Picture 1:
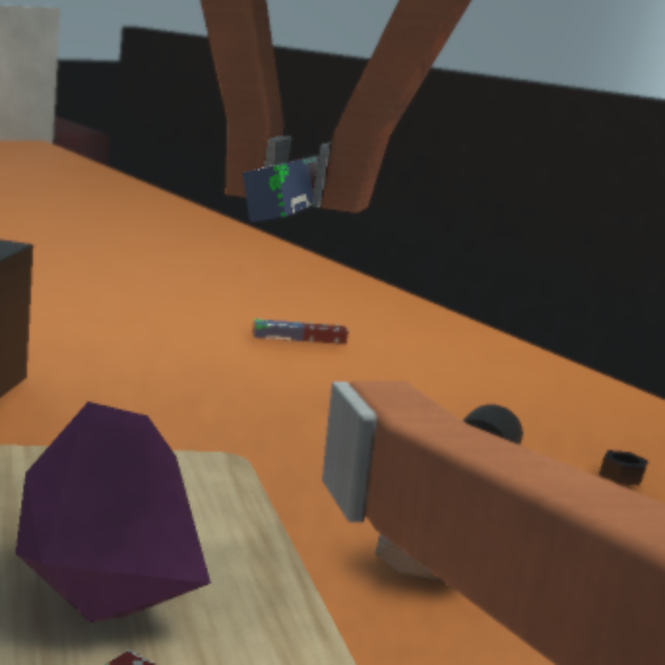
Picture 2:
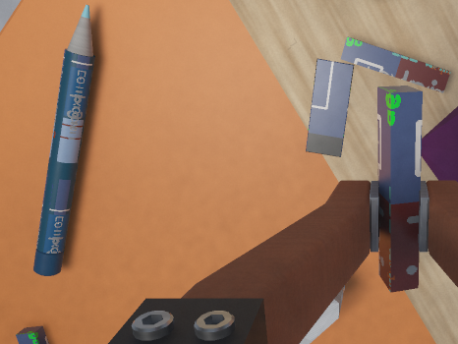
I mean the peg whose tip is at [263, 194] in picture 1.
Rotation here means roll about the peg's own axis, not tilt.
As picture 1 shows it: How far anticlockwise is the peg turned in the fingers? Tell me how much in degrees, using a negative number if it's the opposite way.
18.1
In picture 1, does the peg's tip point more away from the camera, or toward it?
Toward
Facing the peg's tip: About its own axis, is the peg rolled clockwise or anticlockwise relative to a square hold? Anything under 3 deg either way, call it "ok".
Anticlockwise
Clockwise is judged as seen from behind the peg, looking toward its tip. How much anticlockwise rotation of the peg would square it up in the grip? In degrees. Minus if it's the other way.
18.1
